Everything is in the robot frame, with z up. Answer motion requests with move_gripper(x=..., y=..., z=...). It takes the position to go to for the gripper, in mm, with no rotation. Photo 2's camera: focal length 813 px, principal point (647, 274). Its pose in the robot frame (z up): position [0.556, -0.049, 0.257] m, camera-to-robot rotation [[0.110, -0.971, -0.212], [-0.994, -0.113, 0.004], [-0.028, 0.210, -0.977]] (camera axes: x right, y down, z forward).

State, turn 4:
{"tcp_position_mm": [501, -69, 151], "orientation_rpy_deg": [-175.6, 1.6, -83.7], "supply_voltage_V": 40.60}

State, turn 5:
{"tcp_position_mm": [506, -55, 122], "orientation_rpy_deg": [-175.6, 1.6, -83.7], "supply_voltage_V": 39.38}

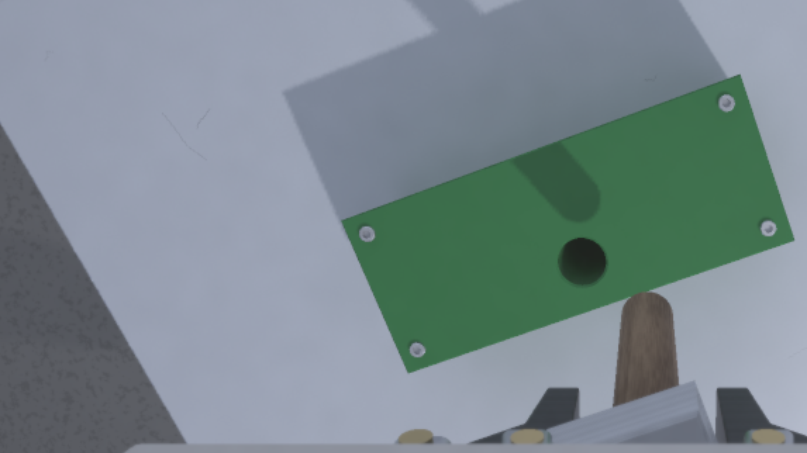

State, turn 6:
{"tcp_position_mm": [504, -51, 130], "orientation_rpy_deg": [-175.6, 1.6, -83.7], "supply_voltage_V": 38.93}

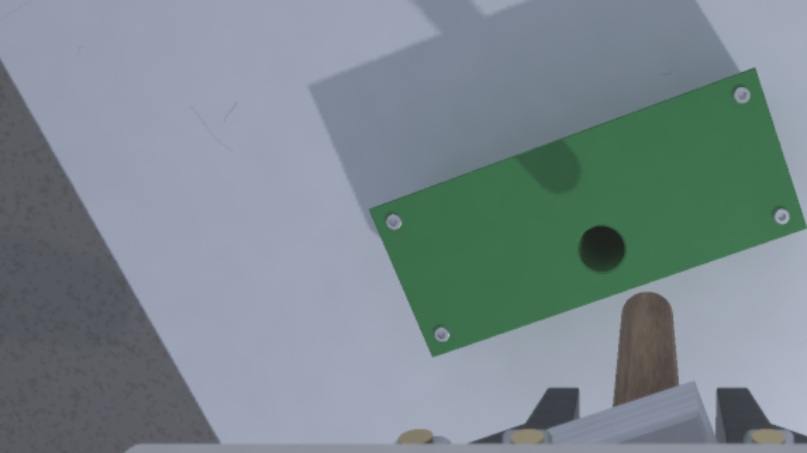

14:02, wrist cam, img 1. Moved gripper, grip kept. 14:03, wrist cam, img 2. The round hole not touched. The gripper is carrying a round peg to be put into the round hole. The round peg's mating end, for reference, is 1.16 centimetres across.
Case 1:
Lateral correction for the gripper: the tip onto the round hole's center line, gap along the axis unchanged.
move_gripper(x=511, y=-37, z=130)
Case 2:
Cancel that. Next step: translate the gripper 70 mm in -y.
move_gripper(x=504, y=-121, z=130)
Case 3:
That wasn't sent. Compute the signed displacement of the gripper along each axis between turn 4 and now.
[3, 18, -21]
